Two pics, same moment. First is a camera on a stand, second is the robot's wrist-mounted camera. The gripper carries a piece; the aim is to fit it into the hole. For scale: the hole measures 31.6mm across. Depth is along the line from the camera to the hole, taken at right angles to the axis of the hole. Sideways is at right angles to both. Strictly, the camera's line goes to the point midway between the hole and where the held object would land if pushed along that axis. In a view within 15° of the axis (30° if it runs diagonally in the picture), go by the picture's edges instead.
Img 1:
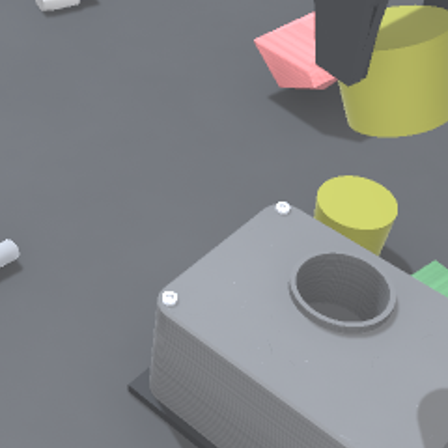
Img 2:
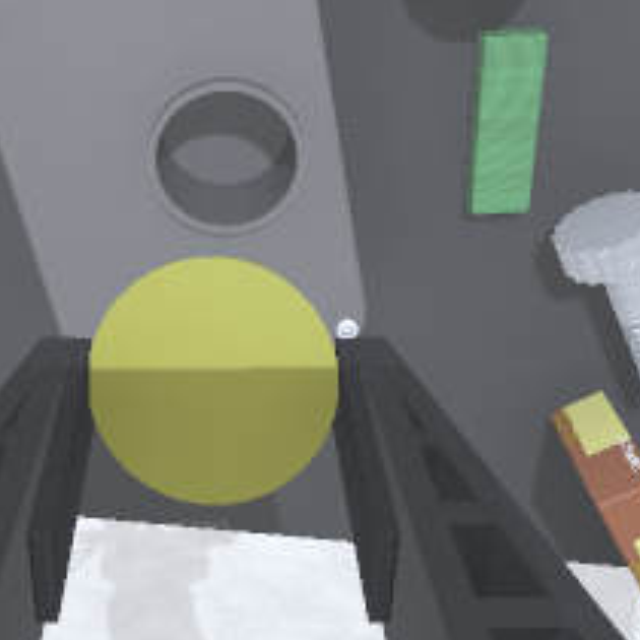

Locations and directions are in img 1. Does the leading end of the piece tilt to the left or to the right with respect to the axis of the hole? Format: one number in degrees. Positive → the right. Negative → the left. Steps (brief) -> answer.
Leading end at (400, 113)
20 mm back along its center line: (392, 48)
If it were straight, that would be at (417, 55)
The difference has a component of 25.7 px to the left
At about 3.81 px/mm, that's 25.7 / 3.81 = 6.7 mm
Its back end leans asin(6.7 / 20) = 20° that way, so its leading end points to the right
Answer: +20

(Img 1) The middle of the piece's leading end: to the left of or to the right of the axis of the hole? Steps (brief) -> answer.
Leading end at (400, 113), hole at (342, 286)
Gap along the axis ≈ 76.9 mm
Pushed straight in, it lands at (347, 294)
Its miss has a component of 6.3 px to the right
Scale that way ≈ 3.08 px/mm
Offset = 6.3 / 3.08 = 2.0 mm
Answer: Right

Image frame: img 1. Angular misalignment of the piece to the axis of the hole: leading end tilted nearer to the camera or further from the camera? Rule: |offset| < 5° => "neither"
Nearer

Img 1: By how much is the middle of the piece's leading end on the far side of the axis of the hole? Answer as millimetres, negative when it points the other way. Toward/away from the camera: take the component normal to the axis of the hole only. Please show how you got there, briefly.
Img 1: leading end at (400, 113), hole at (342, 286)
Img 2: leading end at (224, 349), hole at (226, 160)
Let g be the gap along the axis, d the offset away from img 1's camera, and s the offset to the right in img 1
s ≈ 2.1 mm
In img 1 it looks 52.1 mm out along the axis: 0.7 g + 0.71 d = 52.1
In img 2 it looks -1.3 mm across the axis (right is positive): 0.85 d + 0.53 s = -1.3
Solving: g = 77.3 mm, d = -2.8 mm
Answer: -2.8

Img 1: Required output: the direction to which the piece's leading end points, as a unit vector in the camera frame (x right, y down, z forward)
[0.25, 0.87, 0.42]

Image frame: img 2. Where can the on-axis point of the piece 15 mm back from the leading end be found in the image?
(218, 367)

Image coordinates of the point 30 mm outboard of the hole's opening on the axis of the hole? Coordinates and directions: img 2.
(228, 213)

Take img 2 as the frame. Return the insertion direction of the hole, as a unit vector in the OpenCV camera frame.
[0.00, -0.50, 0.87]

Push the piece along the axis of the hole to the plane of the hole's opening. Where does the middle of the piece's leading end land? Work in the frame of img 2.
(221, 174)
